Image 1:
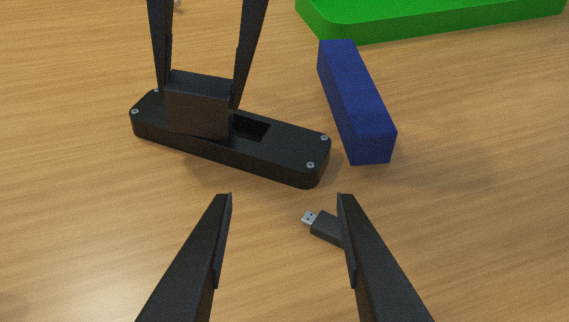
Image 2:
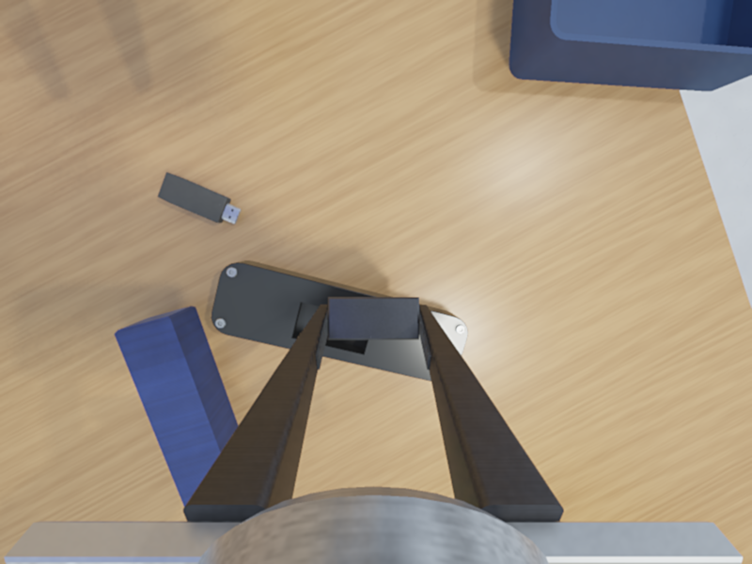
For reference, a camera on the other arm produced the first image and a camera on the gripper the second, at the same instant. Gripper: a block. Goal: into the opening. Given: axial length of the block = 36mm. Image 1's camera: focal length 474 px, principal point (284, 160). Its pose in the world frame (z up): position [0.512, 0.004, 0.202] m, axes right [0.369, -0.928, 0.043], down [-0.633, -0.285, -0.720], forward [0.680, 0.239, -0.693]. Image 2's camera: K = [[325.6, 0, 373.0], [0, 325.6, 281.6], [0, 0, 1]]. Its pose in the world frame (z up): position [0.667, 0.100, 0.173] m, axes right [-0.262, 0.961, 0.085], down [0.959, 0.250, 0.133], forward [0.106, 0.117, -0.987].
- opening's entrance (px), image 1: (237, 125)
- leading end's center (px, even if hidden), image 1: (202, 126)
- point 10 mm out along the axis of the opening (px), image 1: (237, 112)
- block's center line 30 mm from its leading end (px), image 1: (200, 91)
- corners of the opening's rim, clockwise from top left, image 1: (217, 108), (271, 124), (259, 142), (203, 126)
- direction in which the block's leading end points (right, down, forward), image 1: [-0.11, 0.58, 0.81]
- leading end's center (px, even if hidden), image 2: (373, 313)
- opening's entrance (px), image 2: (333, 329)
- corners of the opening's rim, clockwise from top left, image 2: (300, 301), (374, 319), (364, 355), (291, 338)
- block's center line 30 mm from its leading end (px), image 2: (373, 317)
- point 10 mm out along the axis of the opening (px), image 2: (332, 334)
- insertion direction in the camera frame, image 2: [-0.09, -0.13, 0.99]
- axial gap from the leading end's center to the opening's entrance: 2.9 mm
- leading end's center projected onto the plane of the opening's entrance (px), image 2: (372, 312)
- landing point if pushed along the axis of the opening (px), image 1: (202, 130)

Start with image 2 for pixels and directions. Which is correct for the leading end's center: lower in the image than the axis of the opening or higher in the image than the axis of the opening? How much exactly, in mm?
higher, 8.2 mm

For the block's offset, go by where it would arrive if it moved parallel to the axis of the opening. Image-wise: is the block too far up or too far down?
Too far up

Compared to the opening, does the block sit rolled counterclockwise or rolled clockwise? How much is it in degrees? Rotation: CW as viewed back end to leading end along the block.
counterclockwise, 15°

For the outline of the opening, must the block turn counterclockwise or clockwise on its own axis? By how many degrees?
clockwise, 15°

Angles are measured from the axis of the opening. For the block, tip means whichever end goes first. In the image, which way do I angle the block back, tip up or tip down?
Tip up

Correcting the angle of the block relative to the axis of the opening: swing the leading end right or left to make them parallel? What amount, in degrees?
left, 5°

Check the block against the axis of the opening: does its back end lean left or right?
left
